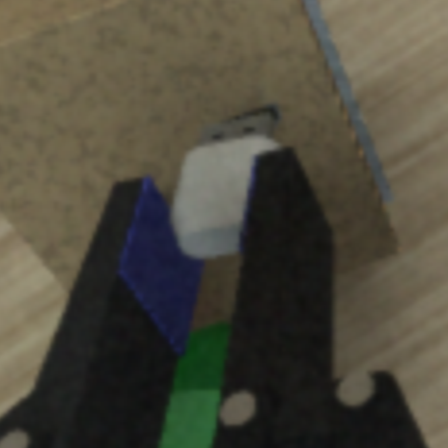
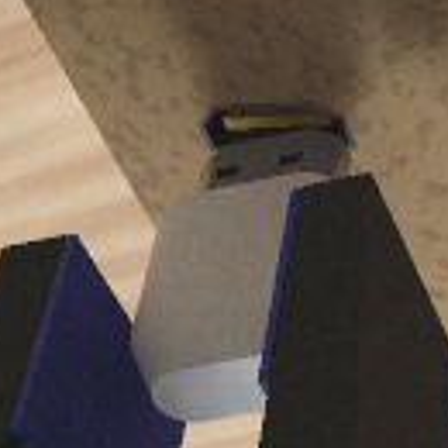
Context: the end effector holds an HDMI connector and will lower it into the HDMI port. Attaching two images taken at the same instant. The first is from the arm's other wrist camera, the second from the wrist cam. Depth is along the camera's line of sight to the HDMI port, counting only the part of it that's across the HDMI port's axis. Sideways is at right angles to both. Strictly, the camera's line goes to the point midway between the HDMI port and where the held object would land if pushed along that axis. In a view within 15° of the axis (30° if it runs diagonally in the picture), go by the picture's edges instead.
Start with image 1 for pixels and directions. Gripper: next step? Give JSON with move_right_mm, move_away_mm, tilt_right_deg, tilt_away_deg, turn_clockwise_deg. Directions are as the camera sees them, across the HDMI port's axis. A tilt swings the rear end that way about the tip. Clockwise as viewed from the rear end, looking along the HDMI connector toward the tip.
{"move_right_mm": 0.5, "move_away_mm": 1.6, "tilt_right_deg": 14, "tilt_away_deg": -3, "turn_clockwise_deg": 0}
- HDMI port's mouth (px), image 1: (243, 127)
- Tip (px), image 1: (240, 127)
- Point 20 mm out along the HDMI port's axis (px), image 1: (255, 193)
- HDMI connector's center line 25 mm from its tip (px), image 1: (222, 220)
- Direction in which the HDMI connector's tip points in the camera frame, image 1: [-0.04, -0.65, 0.76]
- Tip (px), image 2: (274, 152)
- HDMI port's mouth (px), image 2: (273, 127)
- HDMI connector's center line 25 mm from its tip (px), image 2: (237, 345)
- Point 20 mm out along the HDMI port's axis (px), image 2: (193, 279)
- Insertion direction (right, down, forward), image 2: [0.19, -0.67, 0.71]
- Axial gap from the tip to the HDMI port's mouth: 2 mm
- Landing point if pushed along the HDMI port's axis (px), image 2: (280, 140)
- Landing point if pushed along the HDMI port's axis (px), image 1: (239, 121)
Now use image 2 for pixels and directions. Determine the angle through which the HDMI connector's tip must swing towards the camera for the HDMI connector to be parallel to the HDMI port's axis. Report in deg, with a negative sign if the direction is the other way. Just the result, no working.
9
